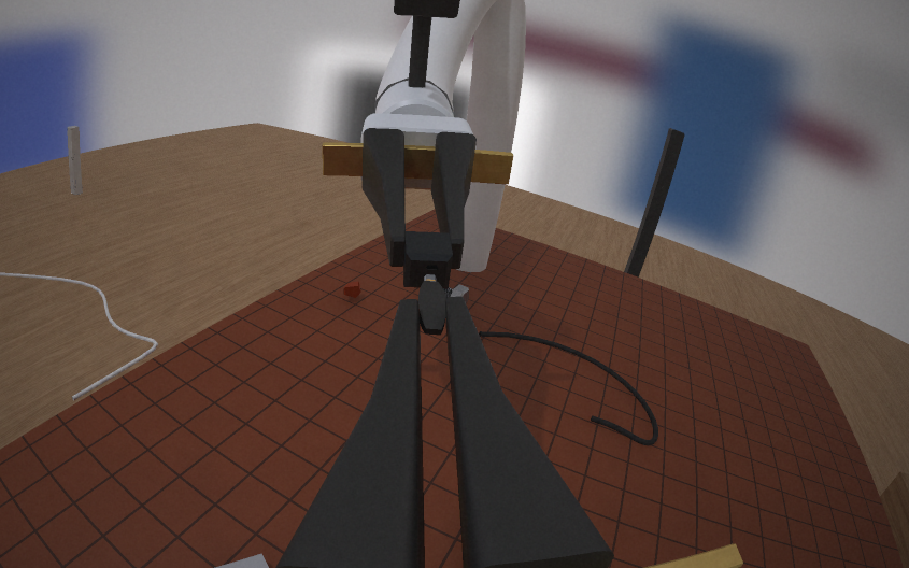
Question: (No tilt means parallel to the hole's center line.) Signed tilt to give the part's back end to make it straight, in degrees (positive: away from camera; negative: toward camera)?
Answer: +6°
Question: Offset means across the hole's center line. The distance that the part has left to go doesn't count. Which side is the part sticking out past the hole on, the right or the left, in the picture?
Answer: left
